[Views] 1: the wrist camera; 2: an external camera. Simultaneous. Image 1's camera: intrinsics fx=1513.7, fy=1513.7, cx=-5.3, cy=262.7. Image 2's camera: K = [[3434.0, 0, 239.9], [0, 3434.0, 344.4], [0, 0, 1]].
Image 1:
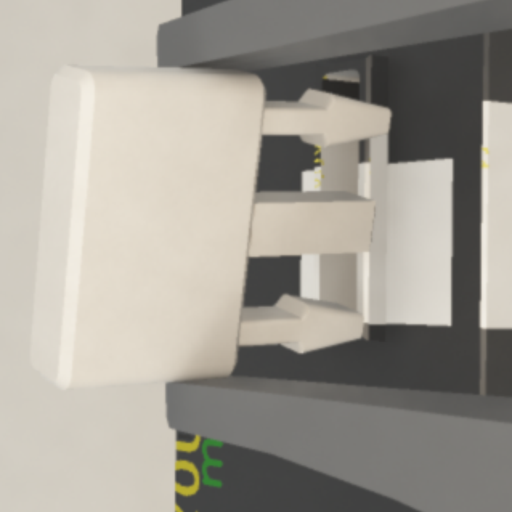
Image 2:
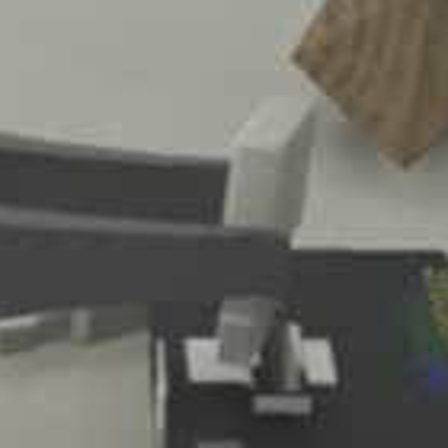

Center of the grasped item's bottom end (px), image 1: (360, 221)
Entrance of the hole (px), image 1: (338, 198)
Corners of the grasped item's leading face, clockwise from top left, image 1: (358, 101), (391, 109), (361, 339), (330, 325)
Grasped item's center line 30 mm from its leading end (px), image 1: (129, 227)
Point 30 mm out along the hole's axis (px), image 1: (128, 186)
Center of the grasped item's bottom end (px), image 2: (246, 341)
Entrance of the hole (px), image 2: (276, 356)
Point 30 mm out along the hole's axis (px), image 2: (284, 186)
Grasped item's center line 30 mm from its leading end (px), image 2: (271, 169)
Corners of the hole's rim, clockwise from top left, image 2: (252, 322), (289, 323), (301, 391), (263, 390)
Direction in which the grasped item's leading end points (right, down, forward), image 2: [-0.14, 0.94, 0.32]
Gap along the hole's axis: 1.4 mm
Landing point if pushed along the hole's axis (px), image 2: (245, 349)
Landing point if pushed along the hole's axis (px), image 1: (369, 221)
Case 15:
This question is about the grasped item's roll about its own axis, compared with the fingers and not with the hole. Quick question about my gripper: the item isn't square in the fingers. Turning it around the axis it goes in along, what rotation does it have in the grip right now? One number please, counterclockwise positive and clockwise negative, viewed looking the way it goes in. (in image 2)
-14°
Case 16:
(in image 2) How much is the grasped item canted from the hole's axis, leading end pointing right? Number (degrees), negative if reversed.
-6
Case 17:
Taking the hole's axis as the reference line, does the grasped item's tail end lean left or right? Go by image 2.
Right
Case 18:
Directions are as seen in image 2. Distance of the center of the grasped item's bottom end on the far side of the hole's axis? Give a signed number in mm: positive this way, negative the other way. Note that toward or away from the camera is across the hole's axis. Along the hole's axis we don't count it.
2.4
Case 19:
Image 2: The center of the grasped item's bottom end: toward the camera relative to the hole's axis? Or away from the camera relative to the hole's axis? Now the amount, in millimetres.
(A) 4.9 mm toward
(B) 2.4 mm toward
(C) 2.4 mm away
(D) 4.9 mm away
C
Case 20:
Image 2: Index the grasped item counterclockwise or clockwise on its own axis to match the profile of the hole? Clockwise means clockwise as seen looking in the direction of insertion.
Counterclockwise
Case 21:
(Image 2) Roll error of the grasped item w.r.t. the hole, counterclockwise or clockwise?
Clockwise
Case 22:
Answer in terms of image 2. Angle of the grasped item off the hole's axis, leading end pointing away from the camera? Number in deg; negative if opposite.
-4
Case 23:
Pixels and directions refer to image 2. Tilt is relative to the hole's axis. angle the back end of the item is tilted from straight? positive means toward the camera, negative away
-4°
